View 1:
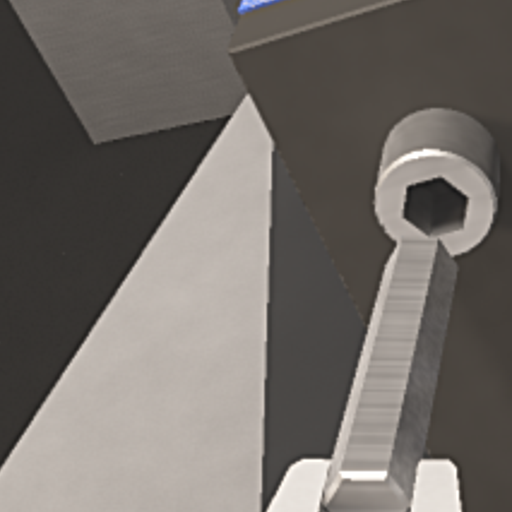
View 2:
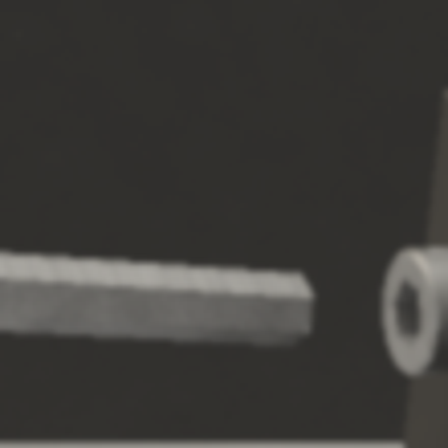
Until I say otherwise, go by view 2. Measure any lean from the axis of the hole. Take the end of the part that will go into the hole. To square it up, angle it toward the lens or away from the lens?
Toward the lens
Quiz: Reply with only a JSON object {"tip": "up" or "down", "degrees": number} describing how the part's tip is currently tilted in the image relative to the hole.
{"tip": "down", "degrees": 6}
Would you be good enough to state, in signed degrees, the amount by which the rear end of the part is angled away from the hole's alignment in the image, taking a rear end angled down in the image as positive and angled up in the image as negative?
-6°
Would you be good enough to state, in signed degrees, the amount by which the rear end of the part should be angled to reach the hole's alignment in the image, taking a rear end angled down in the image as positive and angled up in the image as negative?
+6°
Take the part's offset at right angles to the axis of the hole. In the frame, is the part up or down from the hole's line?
It's up from the line in the frame.
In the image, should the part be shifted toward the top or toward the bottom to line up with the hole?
Toward the bottom
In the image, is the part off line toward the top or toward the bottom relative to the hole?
Toward the top
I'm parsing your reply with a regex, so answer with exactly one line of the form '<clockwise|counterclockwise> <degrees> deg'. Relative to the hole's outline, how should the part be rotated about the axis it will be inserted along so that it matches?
counterclockwise 18 deg
